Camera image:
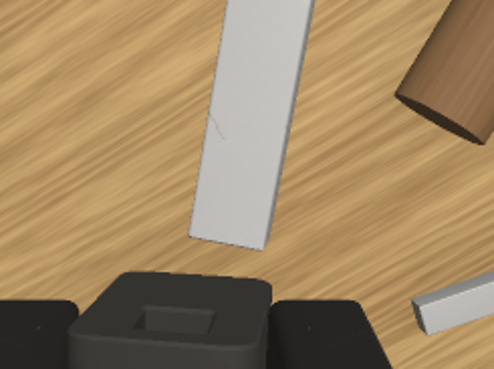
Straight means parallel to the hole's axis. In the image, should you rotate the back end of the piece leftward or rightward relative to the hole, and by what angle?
Leftward, 7.7°
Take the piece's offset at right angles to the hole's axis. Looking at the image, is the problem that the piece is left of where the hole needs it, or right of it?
It's right of it.
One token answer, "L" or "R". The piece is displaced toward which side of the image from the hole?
R
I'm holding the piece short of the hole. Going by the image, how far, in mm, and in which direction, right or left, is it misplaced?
7 mm, right
